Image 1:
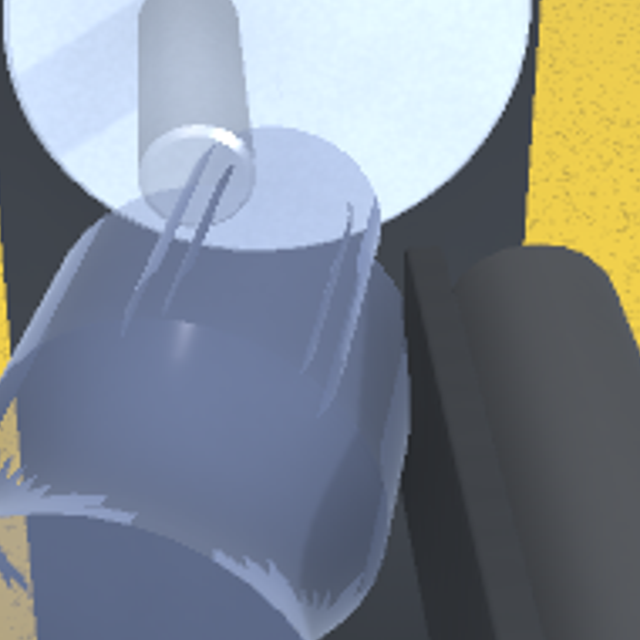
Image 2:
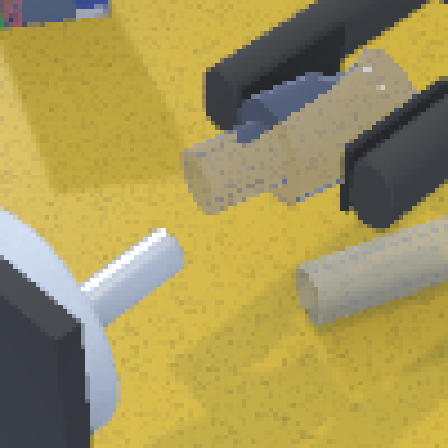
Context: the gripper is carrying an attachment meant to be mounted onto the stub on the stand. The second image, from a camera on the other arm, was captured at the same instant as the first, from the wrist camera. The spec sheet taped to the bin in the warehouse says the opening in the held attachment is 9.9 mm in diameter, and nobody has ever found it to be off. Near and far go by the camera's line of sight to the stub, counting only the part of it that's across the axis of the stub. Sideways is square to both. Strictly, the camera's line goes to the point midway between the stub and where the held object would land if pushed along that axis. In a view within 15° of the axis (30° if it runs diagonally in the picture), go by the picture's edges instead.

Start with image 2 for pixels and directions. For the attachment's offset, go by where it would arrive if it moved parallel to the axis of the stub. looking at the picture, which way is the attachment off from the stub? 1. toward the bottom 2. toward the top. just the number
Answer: 2

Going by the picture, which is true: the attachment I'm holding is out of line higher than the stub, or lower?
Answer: higher

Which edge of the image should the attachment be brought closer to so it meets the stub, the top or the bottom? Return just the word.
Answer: bottom

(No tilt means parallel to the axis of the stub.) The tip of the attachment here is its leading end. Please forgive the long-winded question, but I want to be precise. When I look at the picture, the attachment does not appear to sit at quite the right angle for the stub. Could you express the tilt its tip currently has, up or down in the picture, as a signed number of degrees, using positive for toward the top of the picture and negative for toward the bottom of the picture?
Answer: +11°

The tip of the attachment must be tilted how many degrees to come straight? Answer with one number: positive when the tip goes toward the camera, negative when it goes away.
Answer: +10°
